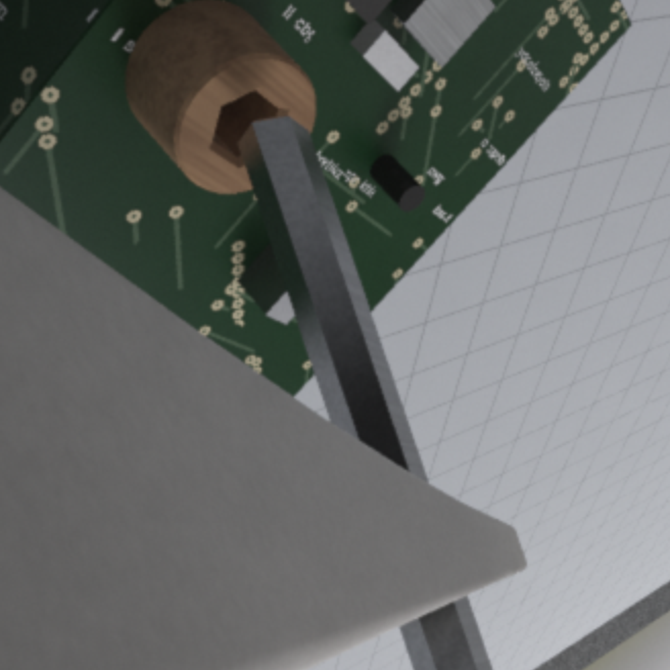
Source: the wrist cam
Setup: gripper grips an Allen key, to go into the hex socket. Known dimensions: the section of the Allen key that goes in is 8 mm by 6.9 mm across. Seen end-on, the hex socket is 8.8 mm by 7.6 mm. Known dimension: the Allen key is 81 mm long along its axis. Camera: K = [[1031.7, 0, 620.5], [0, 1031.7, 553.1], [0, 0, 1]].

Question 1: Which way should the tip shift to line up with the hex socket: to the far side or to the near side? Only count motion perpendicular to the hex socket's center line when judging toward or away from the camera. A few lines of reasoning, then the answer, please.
Tip at (272, 133), hex socket at (249, 128)
Gap along the axis ≈ 4.8 mm
Pushed straight in, it lands at (248, 106)
Its miss has a component of 17.2 px to the near side
Scale that way ≈ 6.84 px/mm
Offset = 17.2 / 6.84 = 2.5 mm
Answer: Far side

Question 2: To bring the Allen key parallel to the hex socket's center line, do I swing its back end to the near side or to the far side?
Near side

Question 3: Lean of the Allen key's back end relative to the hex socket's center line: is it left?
Yes

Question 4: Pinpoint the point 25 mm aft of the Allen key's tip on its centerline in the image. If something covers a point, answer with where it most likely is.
(341, 337)

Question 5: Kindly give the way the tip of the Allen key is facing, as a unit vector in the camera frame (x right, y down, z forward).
[-0.33, -0.94, 0.09]

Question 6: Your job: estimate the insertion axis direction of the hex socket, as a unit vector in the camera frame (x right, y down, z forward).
[-0.65, -0.72, 0.25]

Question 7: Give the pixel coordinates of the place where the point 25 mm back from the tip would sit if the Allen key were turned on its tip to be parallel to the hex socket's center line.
(405, 278)
